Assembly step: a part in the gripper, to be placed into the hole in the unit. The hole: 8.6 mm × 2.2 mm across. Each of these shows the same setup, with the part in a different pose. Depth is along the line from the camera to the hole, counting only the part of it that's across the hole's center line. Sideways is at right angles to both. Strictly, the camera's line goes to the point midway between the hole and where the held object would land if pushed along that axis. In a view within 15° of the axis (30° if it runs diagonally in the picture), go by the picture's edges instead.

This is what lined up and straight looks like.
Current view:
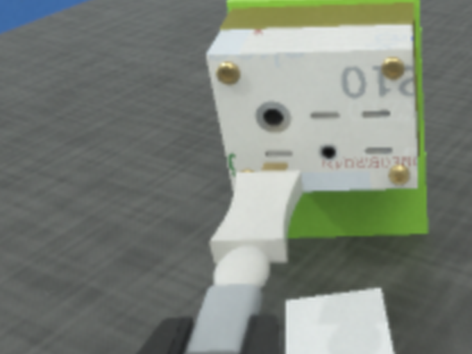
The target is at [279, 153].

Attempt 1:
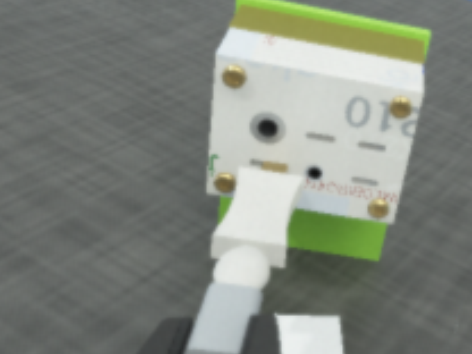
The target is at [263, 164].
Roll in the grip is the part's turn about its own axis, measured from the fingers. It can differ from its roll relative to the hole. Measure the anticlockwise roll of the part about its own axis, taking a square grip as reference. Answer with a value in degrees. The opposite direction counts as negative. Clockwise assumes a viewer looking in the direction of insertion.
-12.6
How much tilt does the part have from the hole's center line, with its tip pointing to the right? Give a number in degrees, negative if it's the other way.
0.4
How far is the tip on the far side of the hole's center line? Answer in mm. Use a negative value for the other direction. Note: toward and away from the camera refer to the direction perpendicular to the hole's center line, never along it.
-1
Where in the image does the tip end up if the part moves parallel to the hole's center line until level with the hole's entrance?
[276, 163]
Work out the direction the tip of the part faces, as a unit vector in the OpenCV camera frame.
[-0.01, -0.53, 0.85]

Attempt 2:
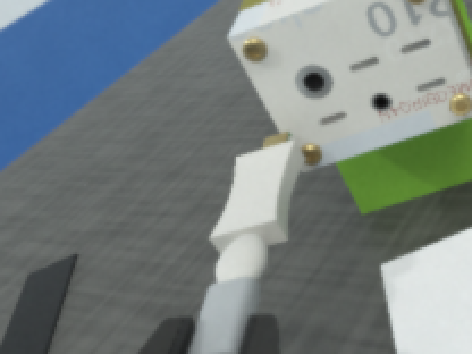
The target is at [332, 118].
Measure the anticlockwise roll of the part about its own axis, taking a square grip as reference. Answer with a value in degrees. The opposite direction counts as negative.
18.5
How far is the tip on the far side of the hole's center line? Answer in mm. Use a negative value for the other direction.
10
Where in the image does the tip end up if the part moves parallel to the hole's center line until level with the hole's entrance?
[277, 134]
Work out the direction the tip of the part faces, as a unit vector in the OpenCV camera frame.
[0.01, -0.64, 0.77]

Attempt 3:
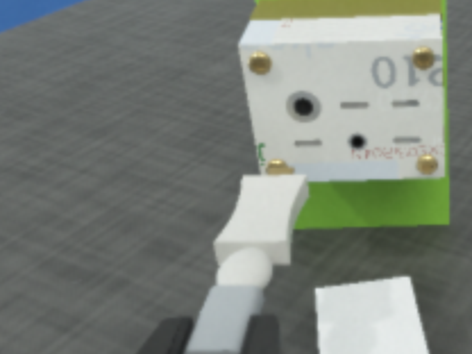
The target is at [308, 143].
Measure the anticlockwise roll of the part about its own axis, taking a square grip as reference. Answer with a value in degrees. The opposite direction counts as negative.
0.0
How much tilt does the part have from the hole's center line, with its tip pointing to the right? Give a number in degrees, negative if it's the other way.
1.8
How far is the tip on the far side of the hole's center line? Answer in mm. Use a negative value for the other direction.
5
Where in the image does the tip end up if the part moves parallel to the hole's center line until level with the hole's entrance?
[287, 152]
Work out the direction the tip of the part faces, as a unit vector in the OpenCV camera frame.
[0.01, -0.51, 0.86]

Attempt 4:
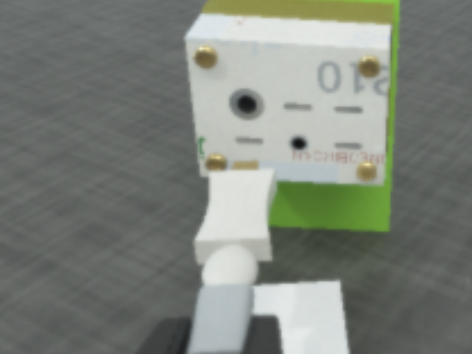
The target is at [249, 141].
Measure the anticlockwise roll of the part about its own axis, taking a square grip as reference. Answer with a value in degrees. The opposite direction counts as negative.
-3.8
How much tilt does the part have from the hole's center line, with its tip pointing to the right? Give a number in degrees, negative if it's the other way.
-6.4
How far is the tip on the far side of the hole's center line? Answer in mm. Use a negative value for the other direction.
1
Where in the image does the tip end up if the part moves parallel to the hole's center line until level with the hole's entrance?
[252, 144]
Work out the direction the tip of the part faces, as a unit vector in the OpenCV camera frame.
[-0.13, -0.54, 0.83]

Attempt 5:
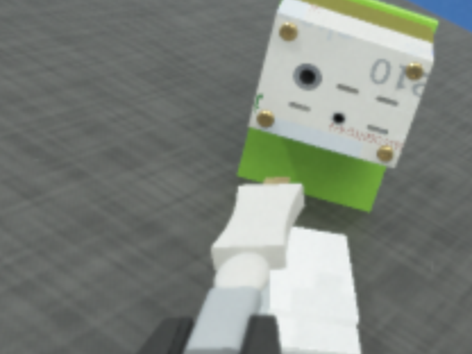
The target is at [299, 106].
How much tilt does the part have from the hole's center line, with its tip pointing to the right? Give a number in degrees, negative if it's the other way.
1.4
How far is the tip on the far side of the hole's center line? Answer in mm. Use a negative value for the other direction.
-4
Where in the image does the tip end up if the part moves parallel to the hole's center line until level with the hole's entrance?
[301, 98]
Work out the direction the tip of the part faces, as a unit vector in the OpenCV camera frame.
[-0.01, -0.47, 0.88]

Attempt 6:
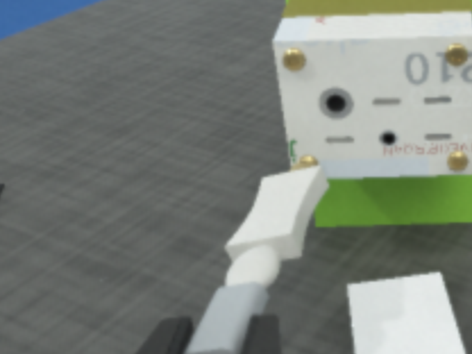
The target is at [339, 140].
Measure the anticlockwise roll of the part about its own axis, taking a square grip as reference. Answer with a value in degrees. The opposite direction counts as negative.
15.3
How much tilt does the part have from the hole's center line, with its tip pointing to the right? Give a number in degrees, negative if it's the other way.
6.4
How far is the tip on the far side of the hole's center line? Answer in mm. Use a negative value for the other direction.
4
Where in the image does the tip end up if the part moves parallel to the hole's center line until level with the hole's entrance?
[308, 145]
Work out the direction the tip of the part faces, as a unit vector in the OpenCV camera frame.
[0.10, -0.53, 0.84]

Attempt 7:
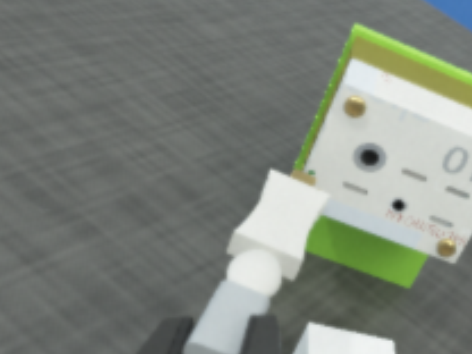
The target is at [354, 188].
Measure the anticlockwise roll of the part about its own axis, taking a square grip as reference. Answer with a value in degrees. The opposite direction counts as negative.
-26.1
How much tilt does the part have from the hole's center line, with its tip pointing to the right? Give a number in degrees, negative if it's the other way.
5.3
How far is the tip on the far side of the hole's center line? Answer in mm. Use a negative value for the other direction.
-7
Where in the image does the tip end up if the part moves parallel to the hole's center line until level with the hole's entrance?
[310, 157]
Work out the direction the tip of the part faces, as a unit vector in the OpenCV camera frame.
[0.10, -0.49, 0.87]
